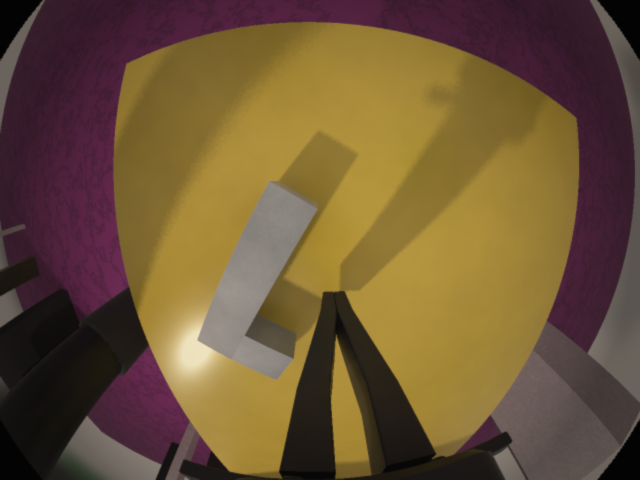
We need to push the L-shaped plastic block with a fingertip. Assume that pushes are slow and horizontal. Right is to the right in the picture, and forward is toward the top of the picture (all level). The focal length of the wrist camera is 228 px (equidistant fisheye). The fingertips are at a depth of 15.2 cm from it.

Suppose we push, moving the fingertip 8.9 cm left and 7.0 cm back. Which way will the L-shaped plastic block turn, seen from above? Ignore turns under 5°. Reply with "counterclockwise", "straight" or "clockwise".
clockwise

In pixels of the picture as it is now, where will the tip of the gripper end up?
(230, 368)

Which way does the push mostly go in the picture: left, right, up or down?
left

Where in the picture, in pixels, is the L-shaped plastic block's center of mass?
(253, 296)

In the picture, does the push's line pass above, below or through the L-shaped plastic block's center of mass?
Below it

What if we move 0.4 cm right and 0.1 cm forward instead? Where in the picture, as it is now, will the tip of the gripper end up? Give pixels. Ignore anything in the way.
(339, 304)

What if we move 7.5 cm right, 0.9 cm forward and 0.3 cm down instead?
(432, 286)
